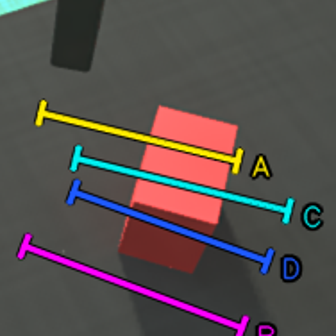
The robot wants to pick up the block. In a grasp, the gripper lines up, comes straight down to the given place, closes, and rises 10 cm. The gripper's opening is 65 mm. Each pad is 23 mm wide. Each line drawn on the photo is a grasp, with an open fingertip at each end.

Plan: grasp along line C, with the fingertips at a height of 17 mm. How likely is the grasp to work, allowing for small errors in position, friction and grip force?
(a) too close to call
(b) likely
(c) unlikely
b
